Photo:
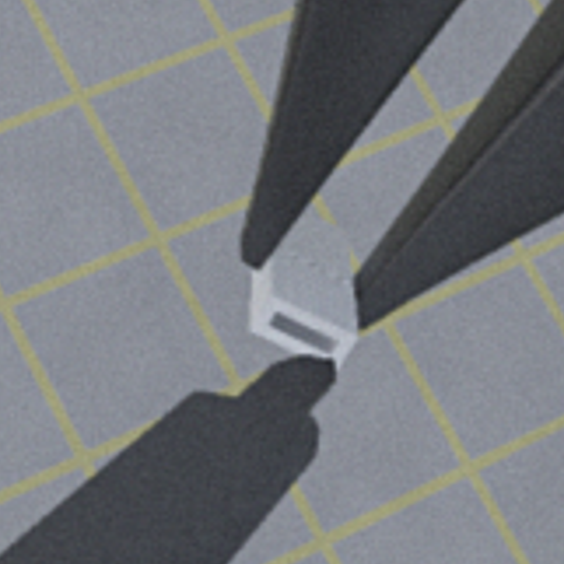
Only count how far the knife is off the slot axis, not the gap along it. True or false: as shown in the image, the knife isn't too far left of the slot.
True
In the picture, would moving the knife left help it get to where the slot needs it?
Yes
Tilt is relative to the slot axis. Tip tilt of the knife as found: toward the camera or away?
As found, the tip is tilted 11° away from the camera.
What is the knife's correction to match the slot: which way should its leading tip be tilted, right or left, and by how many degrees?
Left, 18 degrees
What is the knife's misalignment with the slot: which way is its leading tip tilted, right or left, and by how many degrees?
Right, 18 degrees
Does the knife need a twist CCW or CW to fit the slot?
It needs a 25° twist CW.
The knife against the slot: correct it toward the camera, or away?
toward the camera
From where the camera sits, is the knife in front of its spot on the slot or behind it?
behind
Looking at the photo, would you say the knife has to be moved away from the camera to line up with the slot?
No
